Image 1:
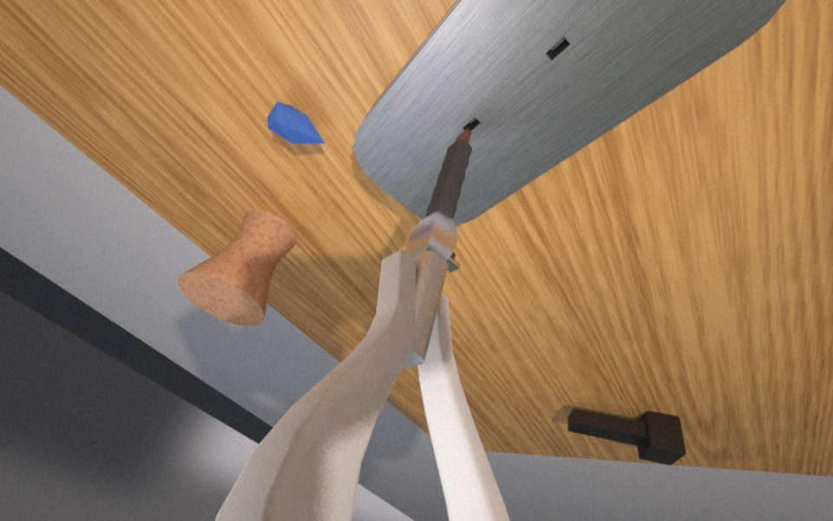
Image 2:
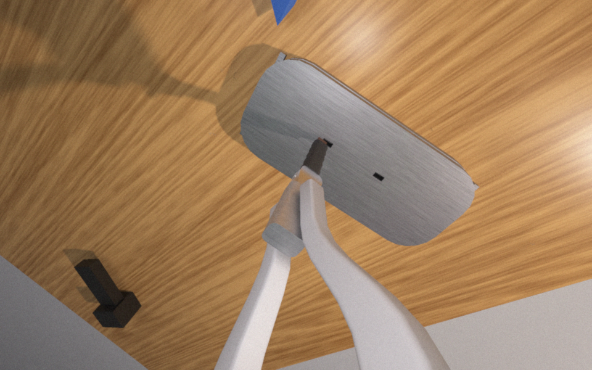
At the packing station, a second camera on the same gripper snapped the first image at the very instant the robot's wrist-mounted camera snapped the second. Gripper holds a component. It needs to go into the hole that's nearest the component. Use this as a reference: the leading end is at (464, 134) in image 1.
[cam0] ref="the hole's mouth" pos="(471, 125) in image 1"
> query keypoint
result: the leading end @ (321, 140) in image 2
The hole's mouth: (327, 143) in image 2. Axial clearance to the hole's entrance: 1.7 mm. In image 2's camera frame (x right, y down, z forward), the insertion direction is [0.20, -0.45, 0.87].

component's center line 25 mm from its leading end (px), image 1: (450, 179)
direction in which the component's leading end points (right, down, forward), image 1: [0.24, -0.74, 0.63]
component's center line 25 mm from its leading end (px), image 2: (315, 158)
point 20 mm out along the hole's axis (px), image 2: (322, 156)
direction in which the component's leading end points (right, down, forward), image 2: [0.20, -0.45, 0.87]
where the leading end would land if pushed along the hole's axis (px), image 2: (322, 139)
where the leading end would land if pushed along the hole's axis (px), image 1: (465, 131)
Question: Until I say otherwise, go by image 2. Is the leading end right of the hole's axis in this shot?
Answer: no
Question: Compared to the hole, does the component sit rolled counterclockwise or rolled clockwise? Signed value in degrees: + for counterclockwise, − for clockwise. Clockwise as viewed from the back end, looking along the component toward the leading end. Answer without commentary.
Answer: -3
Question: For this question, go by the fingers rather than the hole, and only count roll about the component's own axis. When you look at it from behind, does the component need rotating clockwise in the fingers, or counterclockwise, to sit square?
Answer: clockwise
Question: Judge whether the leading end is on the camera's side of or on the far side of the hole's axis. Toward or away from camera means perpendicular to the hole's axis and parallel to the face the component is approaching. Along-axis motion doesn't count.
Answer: camera's side
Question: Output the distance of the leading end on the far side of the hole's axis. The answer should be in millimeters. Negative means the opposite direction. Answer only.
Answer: -0.7
